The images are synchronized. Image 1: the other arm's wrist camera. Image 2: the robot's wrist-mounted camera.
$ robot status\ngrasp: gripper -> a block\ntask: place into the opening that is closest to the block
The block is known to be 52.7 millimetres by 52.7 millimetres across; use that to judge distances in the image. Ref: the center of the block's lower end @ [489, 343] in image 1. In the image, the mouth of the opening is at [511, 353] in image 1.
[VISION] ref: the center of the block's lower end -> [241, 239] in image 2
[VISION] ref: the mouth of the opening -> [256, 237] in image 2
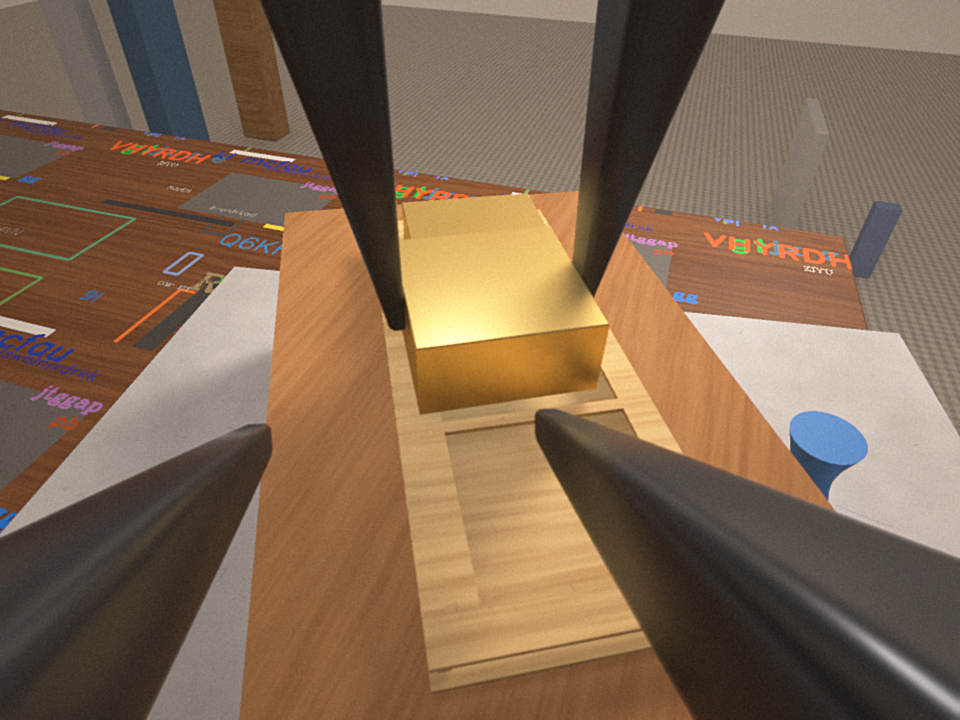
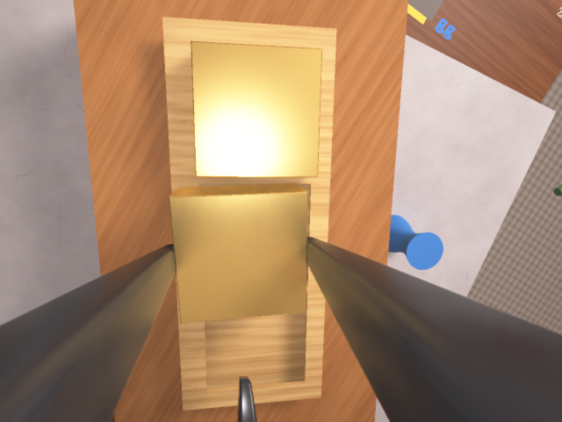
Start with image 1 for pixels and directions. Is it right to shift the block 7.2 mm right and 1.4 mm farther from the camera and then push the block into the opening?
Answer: Not yet. Tilt the block's tail end 2.2° farther from the camera, pivoting on its leading end. Then make that move, and slide it straight in.

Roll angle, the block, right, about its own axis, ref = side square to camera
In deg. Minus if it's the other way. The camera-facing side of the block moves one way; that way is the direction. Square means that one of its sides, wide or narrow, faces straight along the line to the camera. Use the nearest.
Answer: 15.2

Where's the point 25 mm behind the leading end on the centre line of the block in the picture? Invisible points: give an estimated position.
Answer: [492, 279]

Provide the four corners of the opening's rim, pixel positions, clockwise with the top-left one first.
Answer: [419, 313], [565, 298], [618, 398], [442, 422]

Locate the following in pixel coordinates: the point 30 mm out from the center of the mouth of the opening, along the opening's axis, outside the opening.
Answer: [515, 274]

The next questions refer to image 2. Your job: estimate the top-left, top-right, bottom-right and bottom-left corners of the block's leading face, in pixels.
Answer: [180, 186], [296, 183], [296, 286], [189, 294]

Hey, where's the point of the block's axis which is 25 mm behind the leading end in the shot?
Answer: [242, 259]

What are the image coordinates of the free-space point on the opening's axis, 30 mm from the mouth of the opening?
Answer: [260, 257]

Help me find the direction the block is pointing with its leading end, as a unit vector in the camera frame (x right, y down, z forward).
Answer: [-0.14, -0.23, 0.96]

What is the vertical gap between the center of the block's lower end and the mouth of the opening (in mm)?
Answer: 4.5 mm

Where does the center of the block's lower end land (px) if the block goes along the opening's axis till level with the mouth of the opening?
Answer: [241, 237]

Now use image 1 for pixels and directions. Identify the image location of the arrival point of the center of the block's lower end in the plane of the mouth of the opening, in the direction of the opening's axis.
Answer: [488, 354]

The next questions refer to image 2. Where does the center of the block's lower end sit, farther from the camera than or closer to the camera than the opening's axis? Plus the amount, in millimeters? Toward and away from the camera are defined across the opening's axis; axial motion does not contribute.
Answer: Closer, 1.3 mm

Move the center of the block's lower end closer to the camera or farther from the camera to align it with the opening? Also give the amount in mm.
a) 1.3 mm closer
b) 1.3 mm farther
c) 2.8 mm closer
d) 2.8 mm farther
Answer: b
